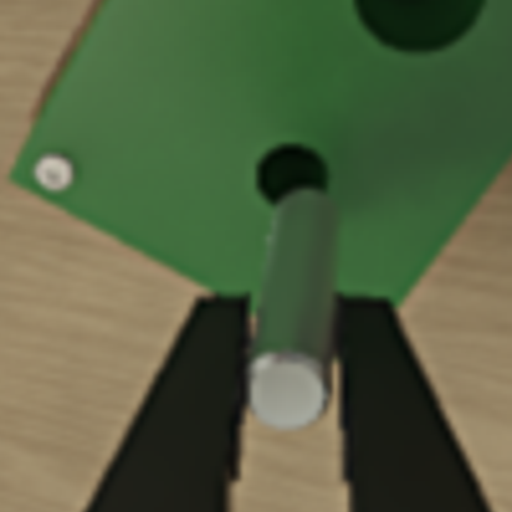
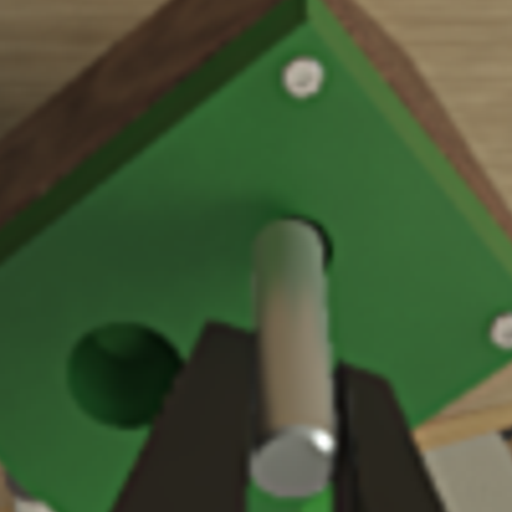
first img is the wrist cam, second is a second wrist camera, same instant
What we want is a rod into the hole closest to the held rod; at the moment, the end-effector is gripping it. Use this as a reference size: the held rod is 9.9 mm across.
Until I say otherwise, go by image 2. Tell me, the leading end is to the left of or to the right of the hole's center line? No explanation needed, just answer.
left
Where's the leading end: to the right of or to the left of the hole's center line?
left
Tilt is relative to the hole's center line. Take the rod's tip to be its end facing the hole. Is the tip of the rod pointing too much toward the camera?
Yes
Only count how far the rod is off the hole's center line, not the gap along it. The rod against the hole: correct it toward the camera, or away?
away
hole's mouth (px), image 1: (292, 177)
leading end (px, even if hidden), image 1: (307, 220)
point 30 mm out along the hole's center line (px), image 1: (288, 269)
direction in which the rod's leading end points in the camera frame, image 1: [0.04, -0.41, 0.91]
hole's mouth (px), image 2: (295, 250)
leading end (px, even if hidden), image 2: (287, 248)
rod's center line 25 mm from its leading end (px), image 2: (289, 335)
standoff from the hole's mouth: 8 mm
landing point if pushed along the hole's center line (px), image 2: (287, 227)
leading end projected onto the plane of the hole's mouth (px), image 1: (307, 197)
